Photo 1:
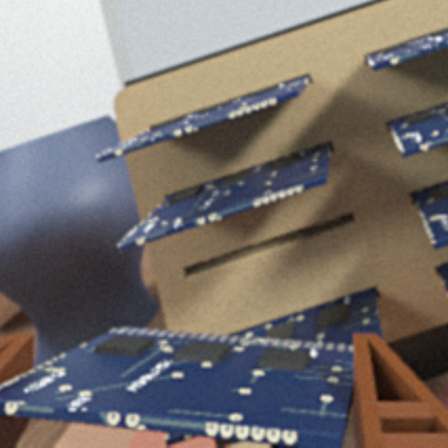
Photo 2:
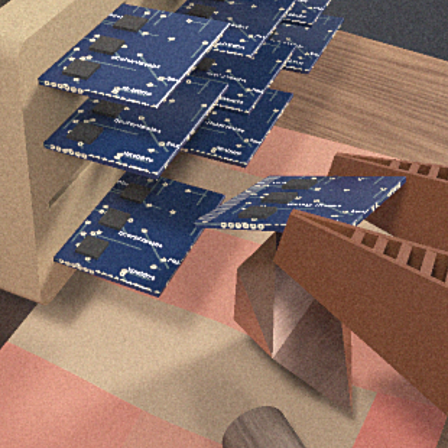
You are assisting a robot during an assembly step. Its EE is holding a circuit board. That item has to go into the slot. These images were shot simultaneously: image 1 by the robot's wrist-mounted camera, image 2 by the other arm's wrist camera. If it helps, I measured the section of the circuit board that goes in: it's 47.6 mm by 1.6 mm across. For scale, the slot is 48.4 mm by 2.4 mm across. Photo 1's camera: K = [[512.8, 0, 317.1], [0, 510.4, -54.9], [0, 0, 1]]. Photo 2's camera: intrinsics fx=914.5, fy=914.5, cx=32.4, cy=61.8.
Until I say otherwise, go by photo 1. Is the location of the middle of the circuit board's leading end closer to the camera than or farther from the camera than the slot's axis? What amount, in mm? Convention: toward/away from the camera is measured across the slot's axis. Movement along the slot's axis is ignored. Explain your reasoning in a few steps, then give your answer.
Photo 1: leading end at (236, 341), slot at (269, 245)
Photo 2: leading end at (234, 199), slot at (92, 159)
Let g be the gap along the axis, d the offset away from photo 1's camera, and s the offset to the right in photo 1
s ≈ -0.1 mm
In photo 1 it looks 16.7 mm out along the axis: 0.38 g + 0.92 d = 16.7
In photo 2 it looks 39.5 mm out along the axis: 0.91 g + 0.01 d + 0.41 s = 39.5
Solving: g = 43.4 mm, d = 0.2 mm
So: Farther, 0.2 mm
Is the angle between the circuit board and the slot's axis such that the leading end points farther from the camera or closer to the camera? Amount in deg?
Farther, 13 degrees
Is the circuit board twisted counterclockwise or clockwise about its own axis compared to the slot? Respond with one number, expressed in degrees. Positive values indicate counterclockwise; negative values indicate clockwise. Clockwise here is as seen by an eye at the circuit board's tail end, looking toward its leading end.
-18
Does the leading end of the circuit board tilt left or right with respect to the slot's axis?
Right
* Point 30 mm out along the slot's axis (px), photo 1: (249, 303)
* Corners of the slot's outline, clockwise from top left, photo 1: (184, 268), (352, 212), (355, 221), (186, 277)
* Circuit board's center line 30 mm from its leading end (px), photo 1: (174, 399)
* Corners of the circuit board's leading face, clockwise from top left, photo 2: (194, 220), (268, 175), (269, 181), (195, 227)
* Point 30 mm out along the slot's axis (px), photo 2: (188, 186)
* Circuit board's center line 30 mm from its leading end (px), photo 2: (346, 202)
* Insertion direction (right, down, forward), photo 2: [-0.85, -0.19, 0.49]
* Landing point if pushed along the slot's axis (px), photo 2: (92, 159)
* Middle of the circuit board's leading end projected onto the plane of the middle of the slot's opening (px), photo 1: (269, 245)
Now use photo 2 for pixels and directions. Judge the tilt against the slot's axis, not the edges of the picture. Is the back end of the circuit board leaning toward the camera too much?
Yes
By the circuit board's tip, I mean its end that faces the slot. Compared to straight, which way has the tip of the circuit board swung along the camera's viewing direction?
Away from the camera
